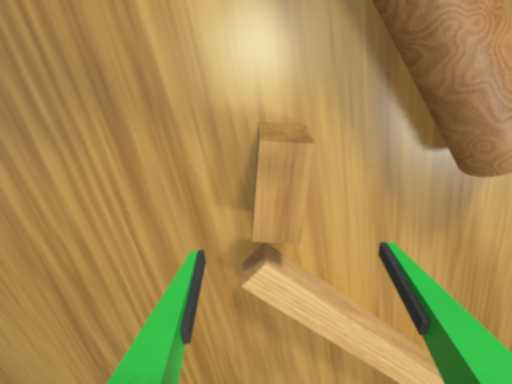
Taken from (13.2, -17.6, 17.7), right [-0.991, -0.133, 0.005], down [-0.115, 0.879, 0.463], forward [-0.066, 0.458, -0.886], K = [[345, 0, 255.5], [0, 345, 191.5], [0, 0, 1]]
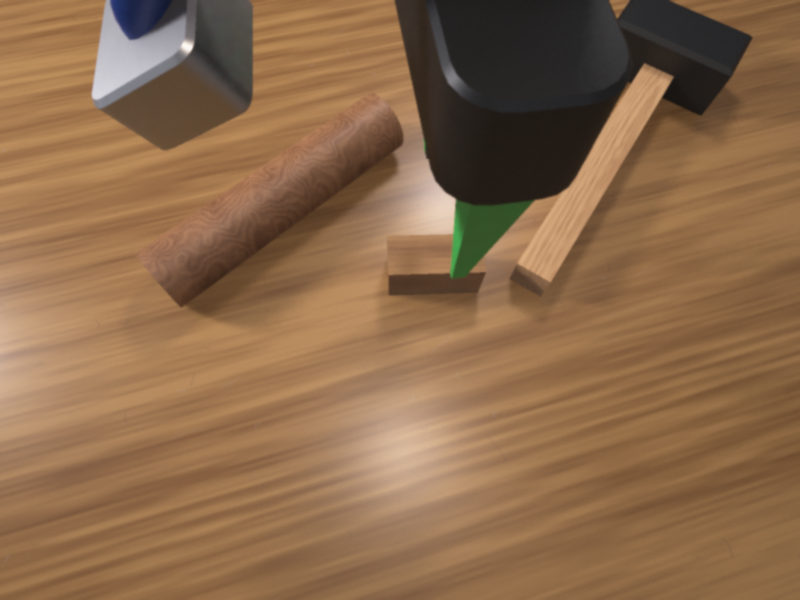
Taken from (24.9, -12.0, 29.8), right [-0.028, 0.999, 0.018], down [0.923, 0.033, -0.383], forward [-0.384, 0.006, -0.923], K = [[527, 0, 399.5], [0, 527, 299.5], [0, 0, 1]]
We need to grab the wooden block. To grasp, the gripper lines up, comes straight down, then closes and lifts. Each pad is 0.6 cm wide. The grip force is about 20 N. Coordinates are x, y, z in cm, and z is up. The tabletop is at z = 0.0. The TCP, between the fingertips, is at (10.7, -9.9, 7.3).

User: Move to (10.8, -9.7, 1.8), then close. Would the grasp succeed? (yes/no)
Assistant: yes
